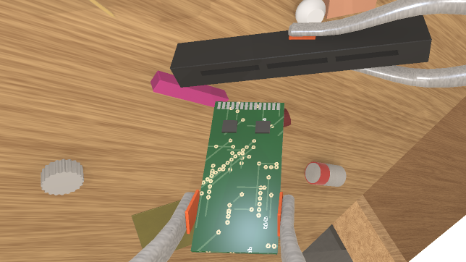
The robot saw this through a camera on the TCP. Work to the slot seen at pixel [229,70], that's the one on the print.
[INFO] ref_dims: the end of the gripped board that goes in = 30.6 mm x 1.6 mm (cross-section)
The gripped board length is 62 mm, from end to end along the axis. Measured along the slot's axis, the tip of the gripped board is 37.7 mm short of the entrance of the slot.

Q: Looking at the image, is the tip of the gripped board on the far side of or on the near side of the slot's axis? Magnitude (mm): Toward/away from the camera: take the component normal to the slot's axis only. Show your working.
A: Tip at (249, 102), slot at (229, 70)
Gap along the axis ≈ 37.7 mm
Pushed straight in, it lands at (255, 45)
Its miss has a component of 28.0 px to the near side
Scale that way ≈ 1.36 px/mm
Offset = 28.0 / 1.36 = 20.6 mm
Final answer: 20.6 mm to the near side
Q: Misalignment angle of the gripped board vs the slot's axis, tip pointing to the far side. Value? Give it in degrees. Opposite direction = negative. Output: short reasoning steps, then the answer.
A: If it were straight, the gripped board would be seen about 51° from end-on
It's seen about 59° from end-on
Its back end leans 59 - 51 = 8° to the far side, so its tip points to the near side
Final answer: -8
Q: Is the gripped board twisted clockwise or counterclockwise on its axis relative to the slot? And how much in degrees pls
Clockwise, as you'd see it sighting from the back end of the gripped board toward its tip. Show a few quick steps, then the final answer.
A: Across its tip, its midline runs from (215, 102) to (284, 103)
Matched to the slot, that would run from (216, 104) to (283, 100)
So it's rolled about 8° clockwise
Final answer: 8° clockwise
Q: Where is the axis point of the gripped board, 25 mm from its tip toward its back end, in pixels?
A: (244, 155)
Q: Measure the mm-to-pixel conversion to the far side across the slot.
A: 1.3
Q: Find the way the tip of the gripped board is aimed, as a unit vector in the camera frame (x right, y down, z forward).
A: [0.03, -0.83, 0.55]
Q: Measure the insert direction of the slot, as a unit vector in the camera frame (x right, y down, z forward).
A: [0.00, -0.75, 0.67]
